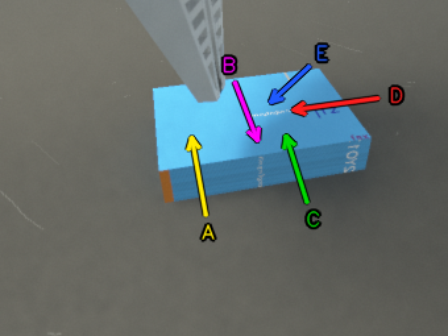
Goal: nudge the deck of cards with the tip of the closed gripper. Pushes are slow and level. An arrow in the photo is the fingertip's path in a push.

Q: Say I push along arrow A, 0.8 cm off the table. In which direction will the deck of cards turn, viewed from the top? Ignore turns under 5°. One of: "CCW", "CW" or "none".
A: CW
